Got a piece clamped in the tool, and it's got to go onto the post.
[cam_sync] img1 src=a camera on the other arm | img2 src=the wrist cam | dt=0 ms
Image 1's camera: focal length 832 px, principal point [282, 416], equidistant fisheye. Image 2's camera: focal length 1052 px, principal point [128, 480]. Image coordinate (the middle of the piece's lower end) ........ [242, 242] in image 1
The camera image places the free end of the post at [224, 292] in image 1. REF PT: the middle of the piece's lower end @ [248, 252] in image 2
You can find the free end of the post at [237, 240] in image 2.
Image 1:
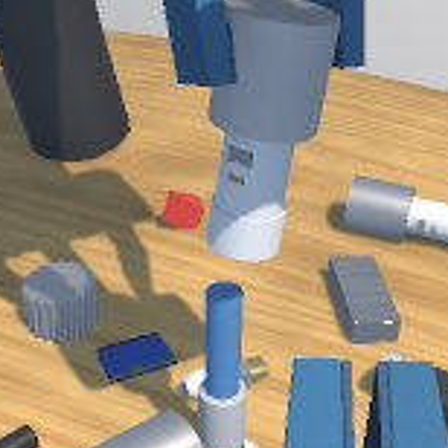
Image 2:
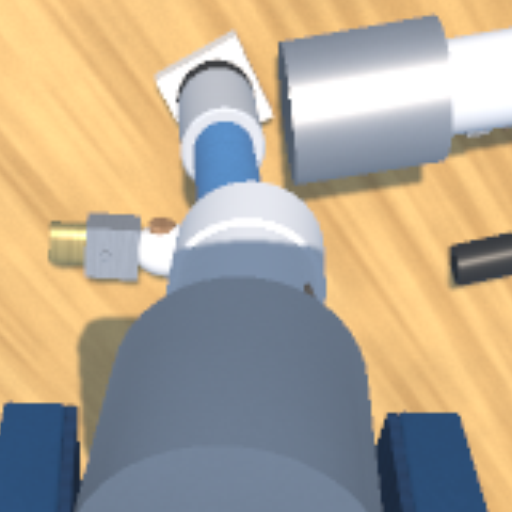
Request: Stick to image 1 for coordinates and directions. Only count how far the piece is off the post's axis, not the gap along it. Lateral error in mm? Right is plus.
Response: 5 mm
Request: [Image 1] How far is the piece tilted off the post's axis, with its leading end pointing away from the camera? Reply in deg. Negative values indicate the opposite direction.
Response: -2.4
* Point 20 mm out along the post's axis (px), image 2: [245, 293]
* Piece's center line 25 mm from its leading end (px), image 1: [254, 170]
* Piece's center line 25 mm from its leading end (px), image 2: [242, 330]
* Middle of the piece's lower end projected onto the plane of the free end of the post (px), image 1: [239, 307]
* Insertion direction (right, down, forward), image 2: [0.02, -0.61, 0.79]
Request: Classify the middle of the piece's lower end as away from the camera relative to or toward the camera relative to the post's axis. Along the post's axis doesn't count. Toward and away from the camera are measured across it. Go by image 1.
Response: Toward
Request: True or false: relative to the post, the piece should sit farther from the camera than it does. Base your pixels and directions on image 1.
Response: True
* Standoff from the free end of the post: 25 mm
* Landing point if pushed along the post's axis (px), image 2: [237, 188]
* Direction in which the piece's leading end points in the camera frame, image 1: [-0.17, 0.74, 0.66]
